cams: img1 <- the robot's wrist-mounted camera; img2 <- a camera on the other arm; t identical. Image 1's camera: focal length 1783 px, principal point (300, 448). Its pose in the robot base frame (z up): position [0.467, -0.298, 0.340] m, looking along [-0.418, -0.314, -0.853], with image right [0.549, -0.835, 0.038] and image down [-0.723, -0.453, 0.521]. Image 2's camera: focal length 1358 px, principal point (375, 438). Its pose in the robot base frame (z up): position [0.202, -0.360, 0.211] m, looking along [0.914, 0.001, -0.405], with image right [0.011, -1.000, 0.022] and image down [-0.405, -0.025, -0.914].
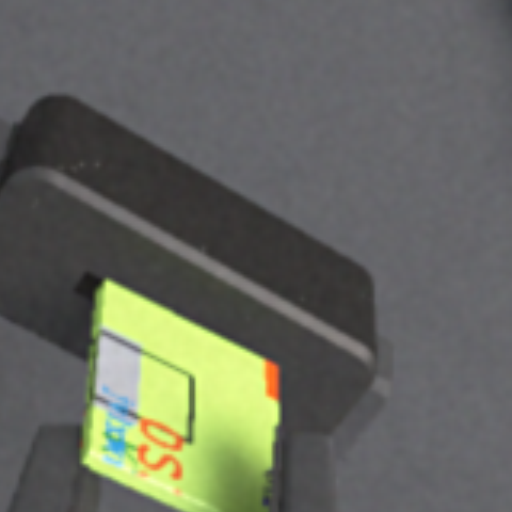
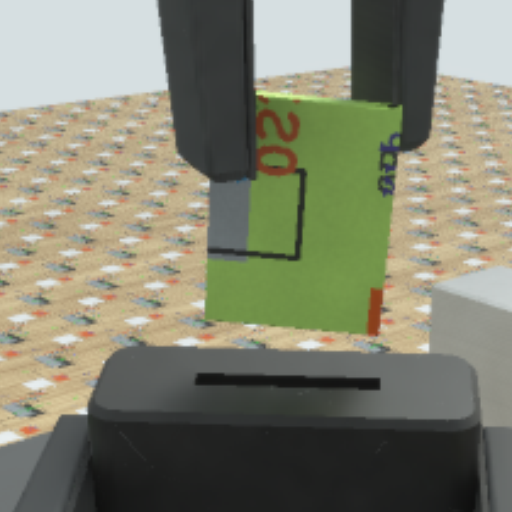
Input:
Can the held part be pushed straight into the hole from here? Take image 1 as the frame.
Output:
Not yet. Tilt the held part's back end 3 deg to the left and 3 deg toward the viewer, pivoting on its leading end. Shift the held part 2.4 mm to the left and 4.4 mm away from the viewer. Then slide it straight in.
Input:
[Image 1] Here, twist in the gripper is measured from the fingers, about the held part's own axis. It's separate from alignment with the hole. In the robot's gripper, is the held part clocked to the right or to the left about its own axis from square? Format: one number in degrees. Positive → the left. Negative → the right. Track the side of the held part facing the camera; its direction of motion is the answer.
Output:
-32
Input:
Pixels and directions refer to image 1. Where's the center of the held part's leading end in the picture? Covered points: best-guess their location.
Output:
(188, 329)
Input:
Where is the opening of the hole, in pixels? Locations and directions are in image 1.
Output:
(168, 329)
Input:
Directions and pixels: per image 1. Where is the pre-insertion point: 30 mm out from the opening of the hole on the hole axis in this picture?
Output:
(148, 474)
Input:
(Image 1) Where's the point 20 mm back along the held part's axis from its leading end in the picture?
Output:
(185, 433)
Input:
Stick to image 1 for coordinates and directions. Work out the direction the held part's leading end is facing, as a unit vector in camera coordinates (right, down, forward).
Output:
[-0.03, -0.64, 0.77]
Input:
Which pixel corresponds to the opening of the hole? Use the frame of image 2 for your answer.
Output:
(287, 381)
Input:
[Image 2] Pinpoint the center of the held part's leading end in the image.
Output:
(292, 325)
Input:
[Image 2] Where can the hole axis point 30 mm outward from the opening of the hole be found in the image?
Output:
(286, 170)
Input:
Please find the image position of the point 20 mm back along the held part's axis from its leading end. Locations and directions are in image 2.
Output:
(302, 188)
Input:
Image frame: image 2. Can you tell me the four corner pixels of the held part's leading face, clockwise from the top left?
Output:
(206, 314), (378, 330), (378, 336), (204, 320)
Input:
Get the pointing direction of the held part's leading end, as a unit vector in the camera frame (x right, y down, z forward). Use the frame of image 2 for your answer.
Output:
[-0.09, 0.85, 0.51]
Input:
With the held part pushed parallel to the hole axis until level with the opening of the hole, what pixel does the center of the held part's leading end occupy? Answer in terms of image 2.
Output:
(292, 365)
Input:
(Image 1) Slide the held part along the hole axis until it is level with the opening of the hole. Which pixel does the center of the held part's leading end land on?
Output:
(191, 302)
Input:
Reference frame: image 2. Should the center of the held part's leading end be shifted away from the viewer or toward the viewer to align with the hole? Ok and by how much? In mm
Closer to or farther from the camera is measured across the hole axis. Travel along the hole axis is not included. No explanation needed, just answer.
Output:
5.0 mm toward
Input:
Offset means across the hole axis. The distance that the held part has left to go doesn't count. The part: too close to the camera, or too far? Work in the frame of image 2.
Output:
Too far
